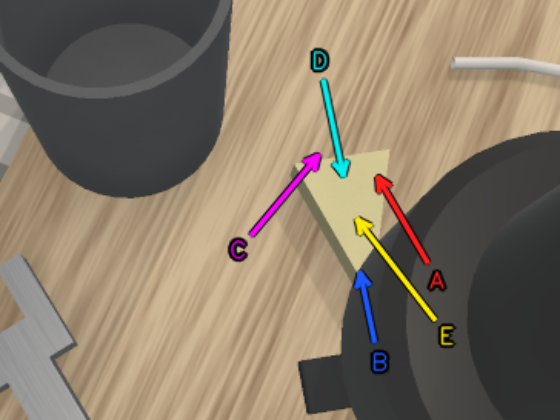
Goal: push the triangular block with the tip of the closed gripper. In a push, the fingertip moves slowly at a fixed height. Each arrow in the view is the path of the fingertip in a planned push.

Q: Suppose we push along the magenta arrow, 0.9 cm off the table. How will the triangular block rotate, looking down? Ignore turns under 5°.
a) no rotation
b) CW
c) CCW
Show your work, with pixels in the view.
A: The push goes from (252, 234) to (317, 155).
In the view, it goes mostly up.
The center of mass is at (348, 207).
The push's line passes left of the center of mass.
Pushing up, left of the center of mass, turns it clockwise.
Answer: b
